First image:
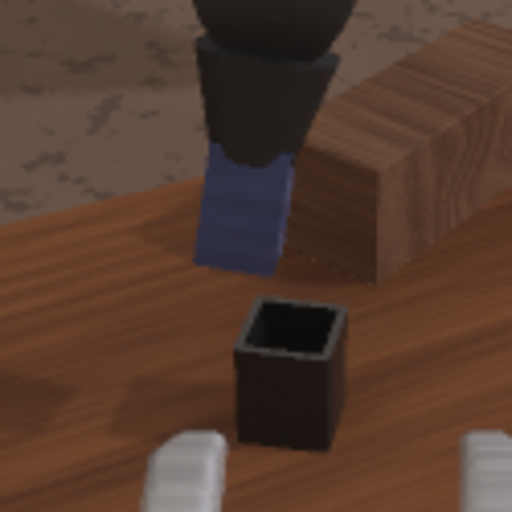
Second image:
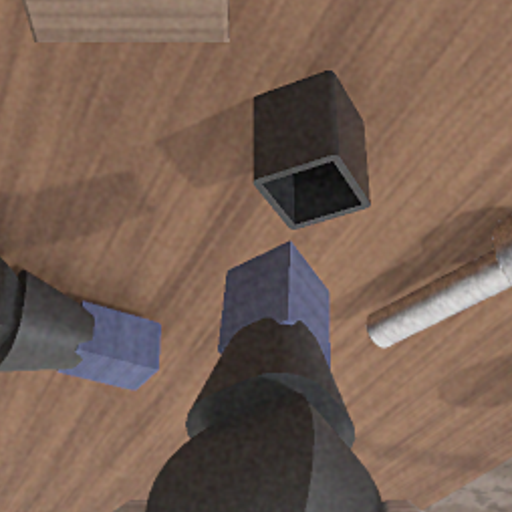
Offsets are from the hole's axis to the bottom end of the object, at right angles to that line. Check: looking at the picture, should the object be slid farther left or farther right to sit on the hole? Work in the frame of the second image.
Farther right

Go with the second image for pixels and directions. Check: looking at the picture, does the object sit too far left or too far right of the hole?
Too far left

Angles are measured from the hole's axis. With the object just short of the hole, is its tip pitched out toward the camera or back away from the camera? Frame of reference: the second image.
Back away from the camera

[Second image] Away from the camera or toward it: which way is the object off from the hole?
away

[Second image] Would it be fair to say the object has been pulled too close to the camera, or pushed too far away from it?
pushed

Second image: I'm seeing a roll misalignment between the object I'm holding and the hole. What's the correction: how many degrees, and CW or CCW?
6° CW

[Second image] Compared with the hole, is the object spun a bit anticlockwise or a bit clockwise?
anticlockwise

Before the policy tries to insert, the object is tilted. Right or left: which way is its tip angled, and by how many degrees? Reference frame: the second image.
Right, 2 degrees

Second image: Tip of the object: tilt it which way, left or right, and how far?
2° to the left

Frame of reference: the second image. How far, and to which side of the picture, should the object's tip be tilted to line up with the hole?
2° to the left
